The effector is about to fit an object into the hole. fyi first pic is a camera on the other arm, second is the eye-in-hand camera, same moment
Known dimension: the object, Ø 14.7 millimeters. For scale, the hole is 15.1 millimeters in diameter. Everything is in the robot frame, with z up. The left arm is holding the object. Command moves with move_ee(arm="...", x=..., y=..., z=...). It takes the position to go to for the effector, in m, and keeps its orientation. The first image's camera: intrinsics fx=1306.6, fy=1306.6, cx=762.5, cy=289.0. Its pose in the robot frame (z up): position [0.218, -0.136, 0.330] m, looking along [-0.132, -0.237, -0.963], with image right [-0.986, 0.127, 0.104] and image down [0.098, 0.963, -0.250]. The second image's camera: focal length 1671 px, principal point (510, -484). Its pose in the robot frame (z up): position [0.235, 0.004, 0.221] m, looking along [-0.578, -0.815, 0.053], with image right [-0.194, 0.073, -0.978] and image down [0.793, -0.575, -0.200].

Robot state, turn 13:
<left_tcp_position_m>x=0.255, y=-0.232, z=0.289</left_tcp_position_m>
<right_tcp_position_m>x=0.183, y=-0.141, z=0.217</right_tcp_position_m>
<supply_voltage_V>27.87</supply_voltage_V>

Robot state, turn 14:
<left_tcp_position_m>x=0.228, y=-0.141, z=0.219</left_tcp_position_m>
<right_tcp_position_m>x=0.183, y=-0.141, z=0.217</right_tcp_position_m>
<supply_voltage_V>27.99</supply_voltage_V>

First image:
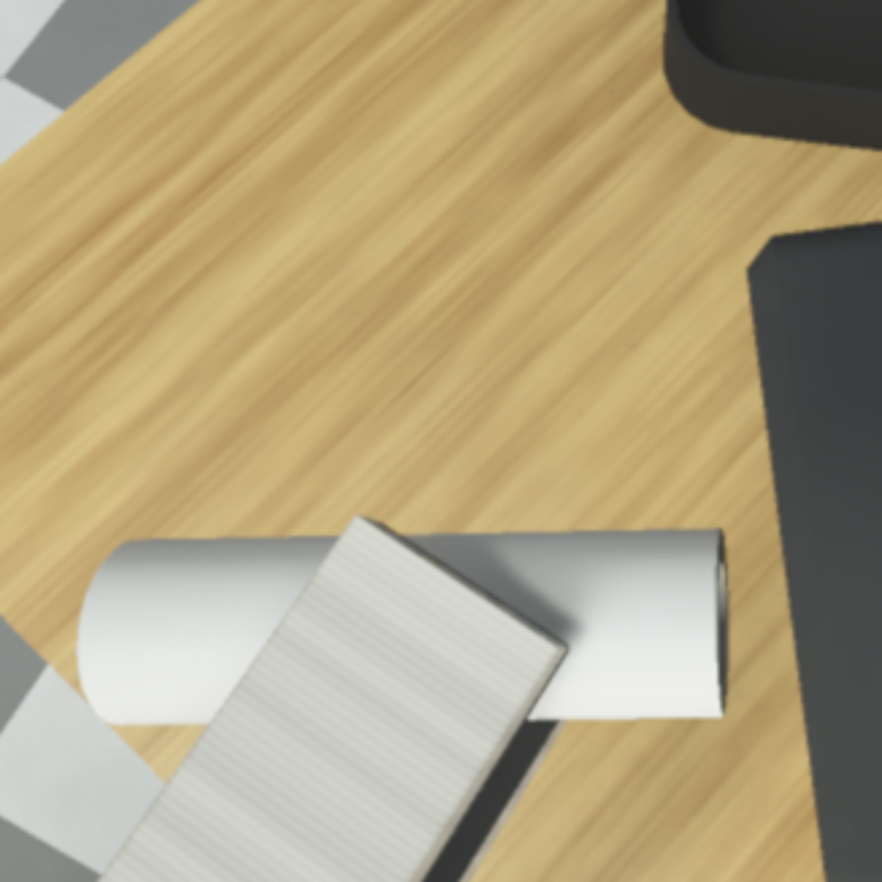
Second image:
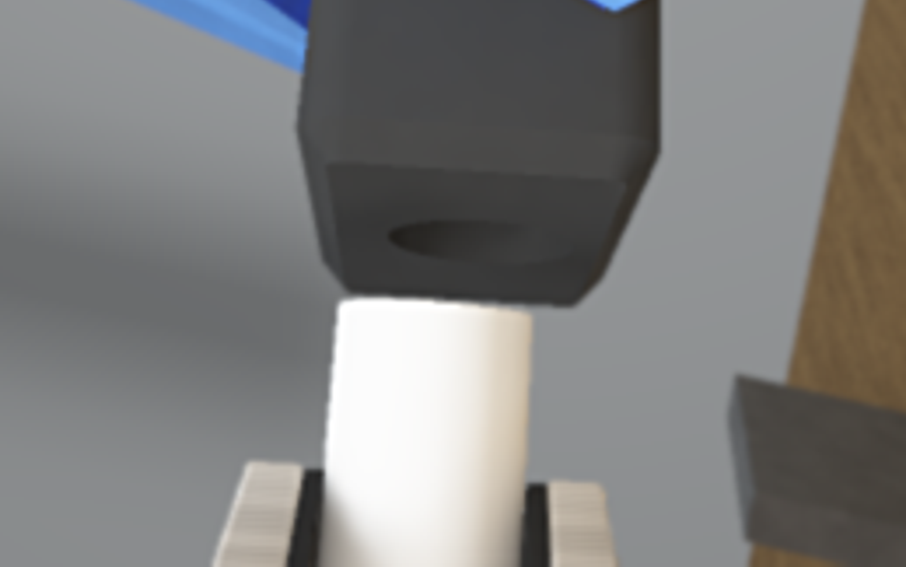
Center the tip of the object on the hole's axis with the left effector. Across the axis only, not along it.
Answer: move_ee(arm="left", x=0.228, y=-0.144, z=0.216)

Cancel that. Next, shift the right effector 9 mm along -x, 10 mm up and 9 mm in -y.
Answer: move_ee(arm="right", x=0.174, y=-0.150, z=0.227)
